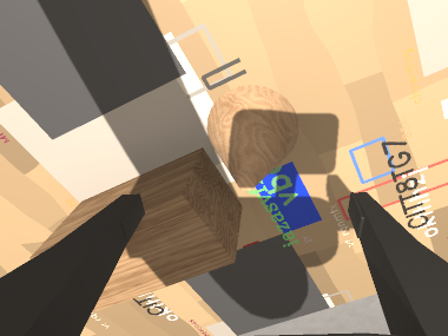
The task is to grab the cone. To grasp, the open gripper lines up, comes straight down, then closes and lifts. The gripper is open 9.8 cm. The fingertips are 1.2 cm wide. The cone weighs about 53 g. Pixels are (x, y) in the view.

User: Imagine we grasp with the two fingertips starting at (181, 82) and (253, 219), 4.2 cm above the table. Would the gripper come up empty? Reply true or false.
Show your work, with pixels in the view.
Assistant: Way in: clear.
The fingers overlap it by 1.2 cm from their tips.
They meet a corner or a slope.
That's too steep for friction to hold.
Answer: true
